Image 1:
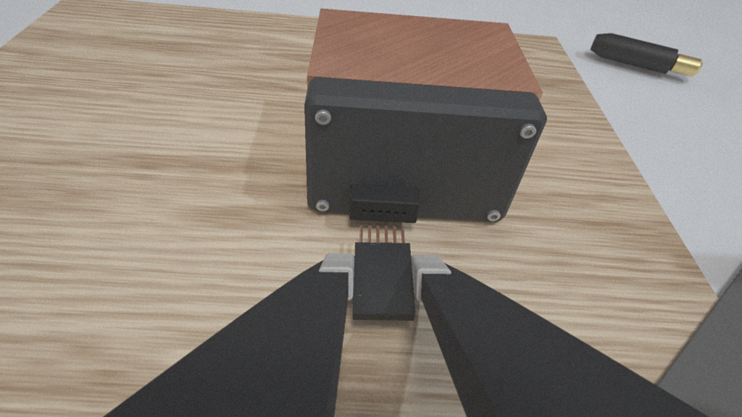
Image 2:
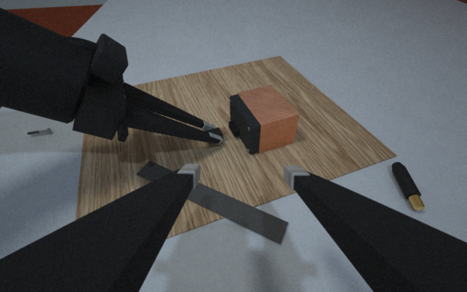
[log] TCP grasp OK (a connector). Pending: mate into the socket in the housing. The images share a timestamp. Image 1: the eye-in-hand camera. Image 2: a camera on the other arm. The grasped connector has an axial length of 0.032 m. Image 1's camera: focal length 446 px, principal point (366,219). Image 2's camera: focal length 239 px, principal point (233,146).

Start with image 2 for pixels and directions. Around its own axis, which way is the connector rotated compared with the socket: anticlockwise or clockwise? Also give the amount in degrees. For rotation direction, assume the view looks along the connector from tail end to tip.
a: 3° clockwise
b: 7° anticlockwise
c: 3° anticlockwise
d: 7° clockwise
c

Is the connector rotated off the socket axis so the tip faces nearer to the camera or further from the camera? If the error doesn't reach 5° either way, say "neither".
neither

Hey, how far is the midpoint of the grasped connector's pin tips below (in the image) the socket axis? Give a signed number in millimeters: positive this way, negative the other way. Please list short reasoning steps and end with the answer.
Tip at (226,130), socket at (231,129)
Gap along the axis ≈ 6.3 mm
Pushed straight in, it lands at (231,128)
Its miss has a component of 0.5 px toward the top of the picture
Scale that way ≈ 0.77 px/mm
Offset = 0.5 / 0.77 = 0.6 mm
So: -0.6

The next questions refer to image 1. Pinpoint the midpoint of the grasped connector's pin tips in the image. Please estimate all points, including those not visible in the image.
(381,226)

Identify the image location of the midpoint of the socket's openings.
(384,212)

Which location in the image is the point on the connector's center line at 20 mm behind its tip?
(383,279)

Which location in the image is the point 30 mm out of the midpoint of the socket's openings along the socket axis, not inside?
(386,290)

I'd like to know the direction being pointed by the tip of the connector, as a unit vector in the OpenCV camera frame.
[0.01, -0.72, 0.69]

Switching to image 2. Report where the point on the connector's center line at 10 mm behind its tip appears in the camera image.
(219,132)

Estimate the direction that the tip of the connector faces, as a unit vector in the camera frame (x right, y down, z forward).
[0.93, -0.28, 0.24]

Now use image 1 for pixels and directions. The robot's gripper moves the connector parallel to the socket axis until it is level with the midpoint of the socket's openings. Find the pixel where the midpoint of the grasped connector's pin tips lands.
(381,212)
